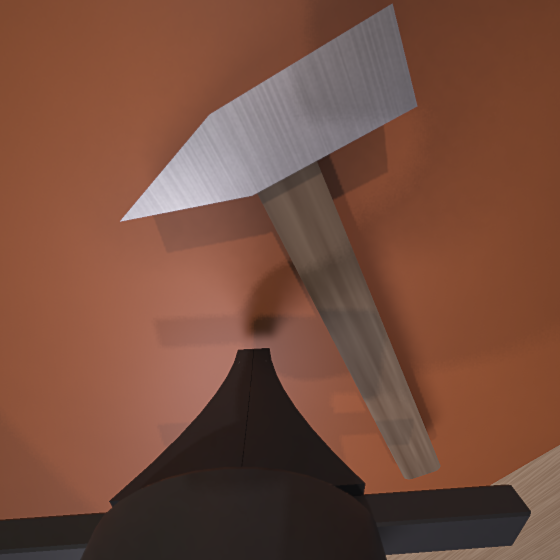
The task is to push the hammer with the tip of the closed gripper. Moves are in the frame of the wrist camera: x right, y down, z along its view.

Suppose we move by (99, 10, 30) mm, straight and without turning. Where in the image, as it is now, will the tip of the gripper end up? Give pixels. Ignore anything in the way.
(440, 357)

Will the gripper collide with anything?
Yes
